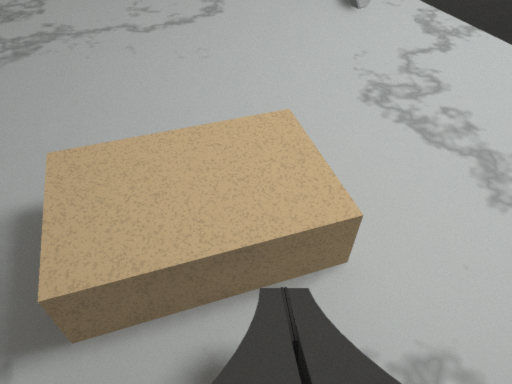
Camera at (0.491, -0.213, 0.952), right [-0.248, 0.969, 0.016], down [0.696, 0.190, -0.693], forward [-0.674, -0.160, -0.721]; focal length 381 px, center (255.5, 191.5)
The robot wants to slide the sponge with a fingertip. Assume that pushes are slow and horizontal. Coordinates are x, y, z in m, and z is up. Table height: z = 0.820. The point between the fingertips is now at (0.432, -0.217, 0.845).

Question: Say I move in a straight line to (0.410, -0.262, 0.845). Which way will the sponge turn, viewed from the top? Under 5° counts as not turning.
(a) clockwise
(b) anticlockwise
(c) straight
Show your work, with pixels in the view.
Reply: The push goes from (283, 299) to (176, 218).
In the view, it goes mostly left.
The center of mass is at (197, 207). Projected to the push's height, it's at (195, 191).
The push's line passes below the center of mass.
Pushing left, below the center of mass, turns it clockwise.
Answer: a

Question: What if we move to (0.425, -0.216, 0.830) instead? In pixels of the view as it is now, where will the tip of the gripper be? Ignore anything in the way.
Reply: (287, 302)

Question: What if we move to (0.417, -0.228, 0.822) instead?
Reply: (258, 287)

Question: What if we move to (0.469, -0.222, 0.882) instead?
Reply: (226, 372)
